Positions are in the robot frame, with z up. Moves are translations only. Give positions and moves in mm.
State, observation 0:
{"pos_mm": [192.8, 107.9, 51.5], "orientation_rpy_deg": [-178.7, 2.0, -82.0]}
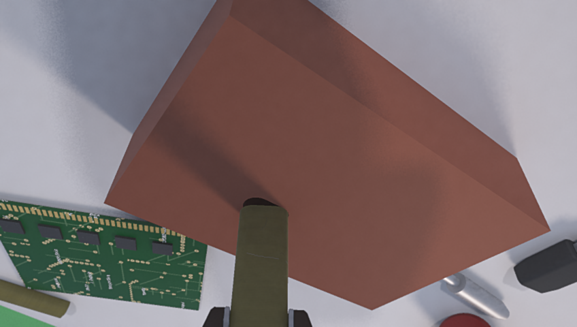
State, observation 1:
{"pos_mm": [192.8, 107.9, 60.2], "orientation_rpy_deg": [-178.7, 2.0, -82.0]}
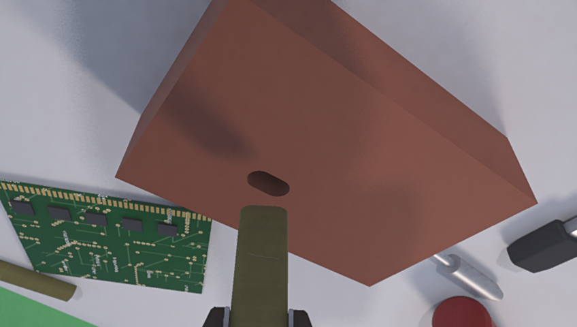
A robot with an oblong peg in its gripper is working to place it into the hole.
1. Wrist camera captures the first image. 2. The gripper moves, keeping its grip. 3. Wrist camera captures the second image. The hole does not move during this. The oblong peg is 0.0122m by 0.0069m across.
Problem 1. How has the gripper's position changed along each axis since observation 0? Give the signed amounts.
[0.0, 0.0, 8.7]

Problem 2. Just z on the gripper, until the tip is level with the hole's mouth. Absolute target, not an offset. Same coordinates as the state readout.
[192.8, 107.9, 51.1]
